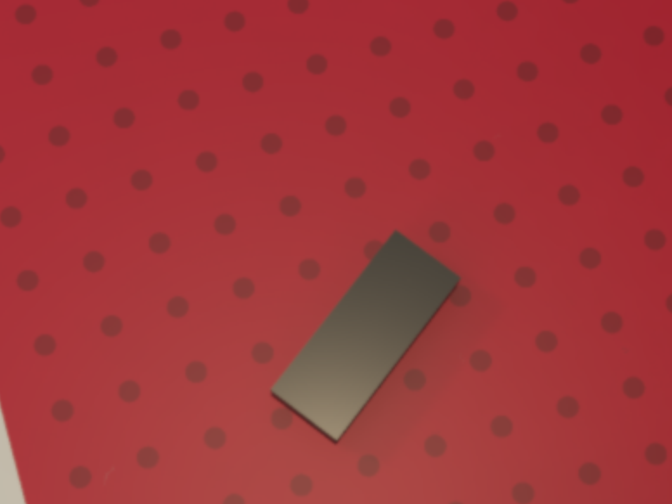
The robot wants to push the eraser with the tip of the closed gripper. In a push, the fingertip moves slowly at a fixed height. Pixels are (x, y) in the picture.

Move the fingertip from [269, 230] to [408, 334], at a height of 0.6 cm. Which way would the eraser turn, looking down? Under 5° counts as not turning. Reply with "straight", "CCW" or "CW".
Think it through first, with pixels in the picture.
In the picture, it goes mostly right.
The center of mass is at [365, 337].
The push's line passes above the center of mass.
Pushing right, above the center of mass, turns it clockwise.
Answer: CW
